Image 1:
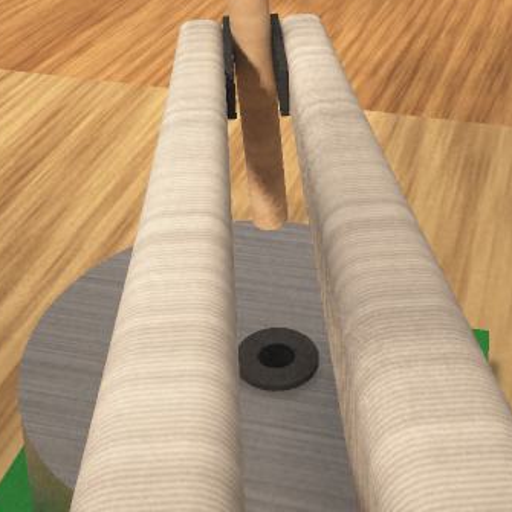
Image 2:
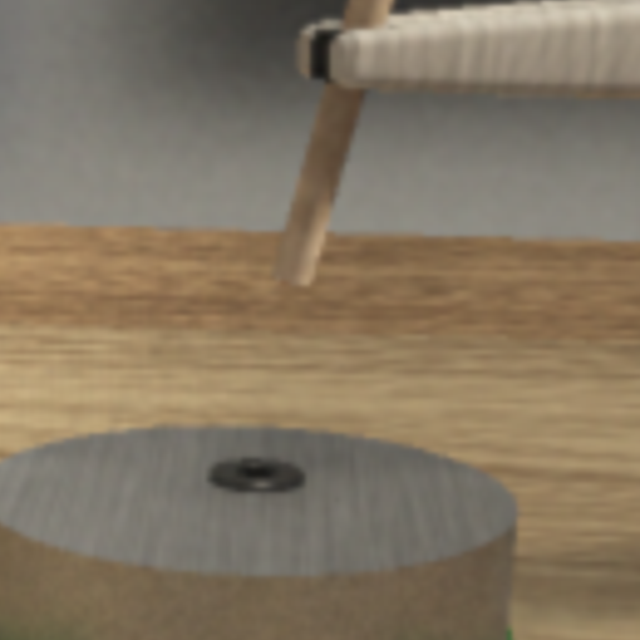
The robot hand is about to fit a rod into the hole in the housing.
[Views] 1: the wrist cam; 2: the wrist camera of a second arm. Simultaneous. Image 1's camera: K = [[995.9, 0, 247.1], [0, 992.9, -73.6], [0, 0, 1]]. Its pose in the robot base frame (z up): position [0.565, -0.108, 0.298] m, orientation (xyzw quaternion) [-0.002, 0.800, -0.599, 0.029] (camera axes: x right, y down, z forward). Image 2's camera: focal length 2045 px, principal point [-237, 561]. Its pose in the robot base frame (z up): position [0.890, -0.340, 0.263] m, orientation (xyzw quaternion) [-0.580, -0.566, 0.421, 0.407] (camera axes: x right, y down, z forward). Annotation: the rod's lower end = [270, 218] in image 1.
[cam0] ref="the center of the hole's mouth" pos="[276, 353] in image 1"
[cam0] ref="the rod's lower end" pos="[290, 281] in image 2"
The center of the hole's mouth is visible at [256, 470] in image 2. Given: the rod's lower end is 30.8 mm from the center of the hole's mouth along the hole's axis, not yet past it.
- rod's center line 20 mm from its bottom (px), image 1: [260, 128]
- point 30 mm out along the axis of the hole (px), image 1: [270, 210]
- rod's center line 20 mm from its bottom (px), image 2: [326, 155]
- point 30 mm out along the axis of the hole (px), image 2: [265, 287]
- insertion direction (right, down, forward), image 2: [0.03, 0.95, 0.31]
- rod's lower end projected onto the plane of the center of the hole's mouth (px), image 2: [280, 470]
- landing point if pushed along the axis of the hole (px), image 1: [276, 368]
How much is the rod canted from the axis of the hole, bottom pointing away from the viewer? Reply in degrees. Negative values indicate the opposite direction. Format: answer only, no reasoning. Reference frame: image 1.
12
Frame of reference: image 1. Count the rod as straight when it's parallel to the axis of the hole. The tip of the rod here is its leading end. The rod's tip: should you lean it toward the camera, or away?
toward
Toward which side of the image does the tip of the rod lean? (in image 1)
Right
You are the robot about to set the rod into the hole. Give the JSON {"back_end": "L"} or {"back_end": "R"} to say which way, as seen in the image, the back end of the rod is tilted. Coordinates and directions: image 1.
{"back_end": "L"}
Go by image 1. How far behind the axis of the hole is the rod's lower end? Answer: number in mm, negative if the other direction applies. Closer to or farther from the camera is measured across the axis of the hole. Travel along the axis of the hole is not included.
-3.8
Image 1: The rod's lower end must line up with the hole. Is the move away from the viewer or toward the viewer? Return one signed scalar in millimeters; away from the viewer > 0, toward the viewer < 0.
3.8
